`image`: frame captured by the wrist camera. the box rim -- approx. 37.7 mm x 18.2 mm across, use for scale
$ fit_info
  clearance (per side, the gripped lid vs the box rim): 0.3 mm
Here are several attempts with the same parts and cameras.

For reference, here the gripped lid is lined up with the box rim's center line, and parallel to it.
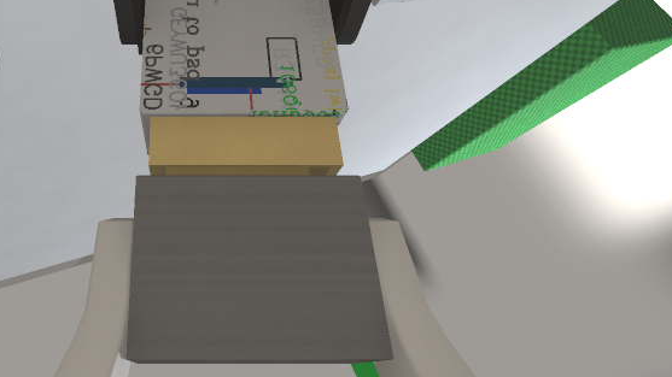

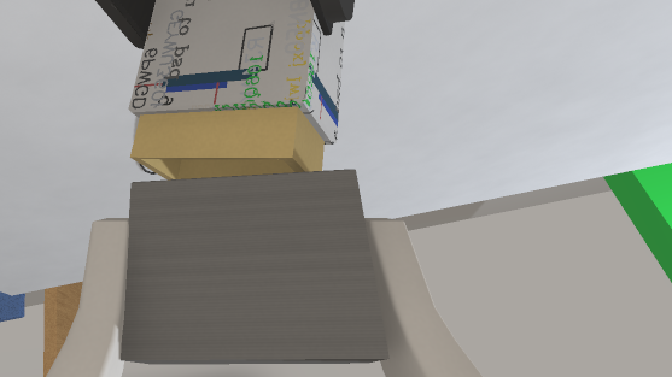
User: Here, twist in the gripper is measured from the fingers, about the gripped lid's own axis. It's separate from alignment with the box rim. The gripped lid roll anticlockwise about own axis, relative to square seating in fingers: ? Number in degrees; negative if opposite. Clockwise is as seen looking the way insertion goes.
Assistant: 9.4

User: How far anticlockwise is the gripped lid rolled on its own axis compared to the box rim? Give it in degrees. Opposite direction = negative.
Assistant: -19.9

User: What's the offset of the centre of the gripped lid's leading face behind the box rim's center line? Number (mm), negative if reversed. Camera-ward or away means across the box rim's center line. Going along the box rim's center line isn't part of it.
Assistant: -3

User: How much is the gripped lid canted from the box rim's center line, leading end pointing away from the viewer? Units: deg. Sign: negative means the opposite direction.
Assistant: 5.4

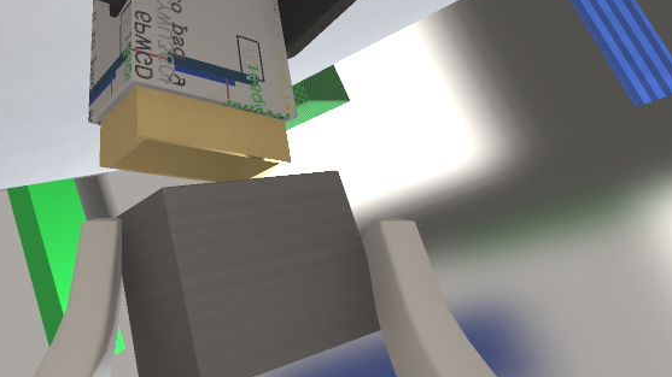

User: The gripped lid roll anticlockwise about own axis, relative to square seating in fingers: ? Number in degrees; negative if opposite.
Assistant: -29.3

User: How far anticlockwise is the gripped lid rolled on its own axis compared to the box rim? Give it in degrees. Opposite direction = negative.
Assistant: 2.7

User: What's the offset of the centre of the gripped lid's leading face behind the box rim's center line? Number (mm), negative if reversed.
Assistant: -2

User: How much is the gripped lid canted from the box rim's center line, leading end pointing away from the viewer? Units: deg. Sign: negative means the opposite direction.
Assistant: -6.7

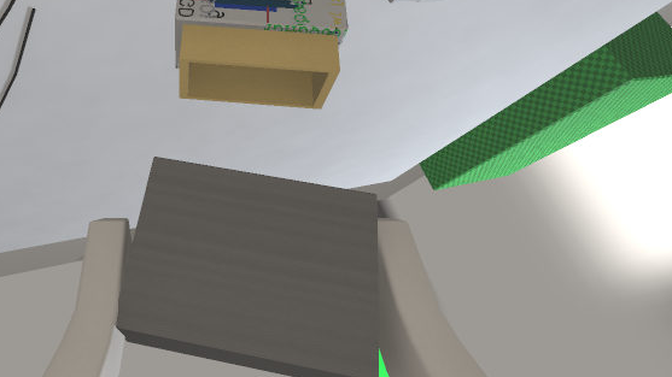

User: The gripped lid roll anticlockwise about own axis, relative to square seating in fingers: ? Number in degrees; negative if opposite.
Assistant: 0.4

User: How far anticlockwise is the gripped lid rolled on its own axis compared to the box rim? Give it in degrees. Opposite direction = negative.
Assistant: 1.5

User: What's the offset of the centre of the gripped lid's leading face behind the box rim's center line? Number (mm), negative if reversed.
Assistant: -7

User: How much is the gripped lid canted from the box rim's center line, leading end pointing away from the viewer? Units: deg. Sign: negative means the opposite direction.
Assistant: 1.8

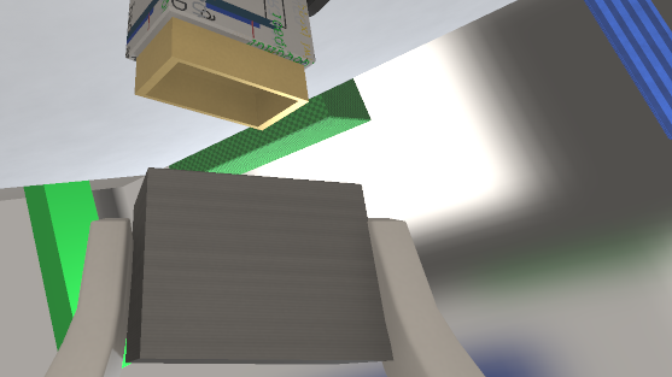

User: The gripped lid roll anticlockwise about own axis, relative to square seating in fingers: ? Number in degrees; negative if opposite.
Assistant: -11.8

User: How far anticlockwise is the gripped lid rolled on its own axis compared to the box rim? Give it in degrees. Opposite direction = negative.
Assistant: 18.5

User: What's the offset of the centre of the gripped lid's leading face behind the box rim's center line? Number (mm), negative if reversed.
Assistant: -3

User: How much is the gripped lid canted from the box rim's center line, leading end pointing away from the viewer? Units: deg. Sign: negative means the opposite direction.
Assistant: 0.0

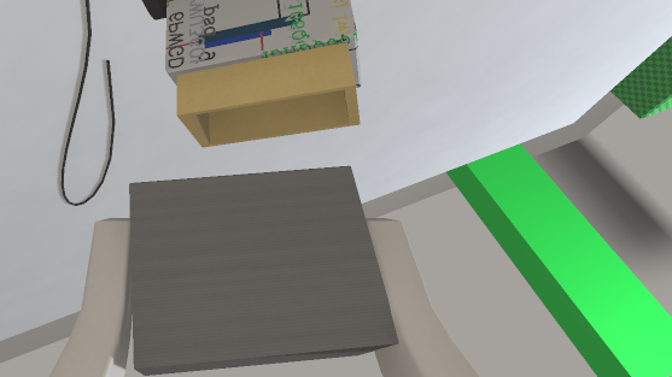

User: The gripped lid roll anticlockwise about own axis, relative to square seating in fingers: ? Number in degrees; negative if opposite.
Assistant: 0.1

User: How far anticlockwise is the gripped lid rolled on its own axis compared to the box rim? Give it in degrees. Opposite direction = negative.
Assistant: -19.7

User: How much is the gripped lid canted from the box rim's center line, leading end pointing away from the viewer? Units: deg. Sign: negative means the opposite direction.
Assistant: 1.3

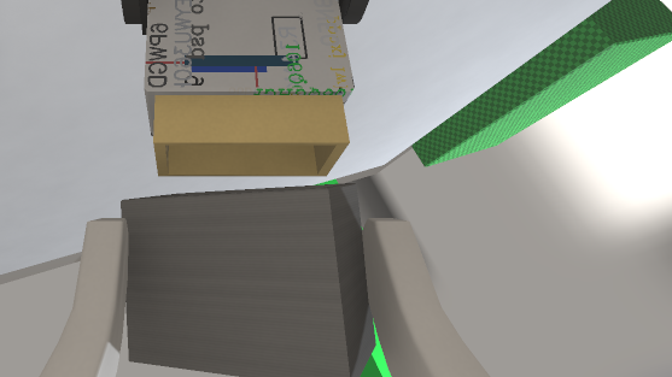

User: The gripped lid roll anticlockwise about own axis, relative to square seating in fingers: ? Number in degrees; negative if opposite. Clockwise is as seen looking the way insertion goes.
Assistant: 29.7

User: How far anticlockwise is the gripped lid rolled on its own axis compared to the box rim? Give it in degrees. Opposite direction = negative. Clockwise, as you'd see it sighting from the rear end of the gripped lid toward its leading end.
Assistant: 30.5

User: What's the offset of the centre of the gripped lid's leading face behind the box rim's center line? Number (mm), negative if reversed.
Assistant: 0

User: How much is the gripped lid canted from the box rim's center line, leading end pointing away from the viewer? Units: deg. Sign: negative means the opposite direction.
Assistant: -20.4

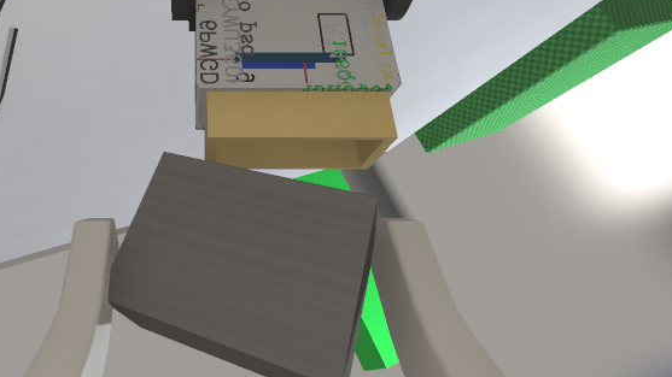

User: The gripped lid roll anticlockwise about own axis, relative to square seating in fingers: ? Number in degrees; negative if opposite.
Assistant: 16.6

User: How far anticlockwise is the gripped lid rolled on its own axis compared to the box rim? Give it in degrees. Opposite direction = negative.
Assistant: 17.4

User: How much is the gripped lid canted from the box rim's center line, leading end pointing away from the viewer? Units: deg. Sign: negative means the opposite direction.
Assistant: 8.4
